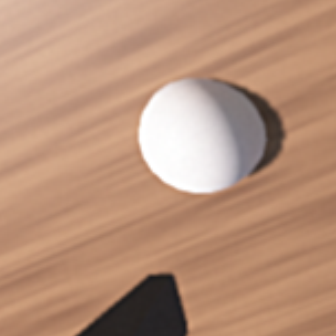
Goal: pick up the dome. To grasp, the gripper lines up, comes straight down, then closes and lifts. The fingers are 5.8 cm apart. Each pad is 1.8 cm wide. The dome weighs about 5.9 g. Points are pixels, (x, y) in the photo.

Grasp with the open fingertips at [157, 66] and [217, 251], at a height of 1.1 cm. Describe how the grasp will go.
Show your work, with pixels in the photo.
Way in: clear.
The fingers overlap it by 0.5 cm from their tips.
They meet a corner or a slope.
That's too steep for friction to hold.
Answer: It slips out of the fingers as they lift.
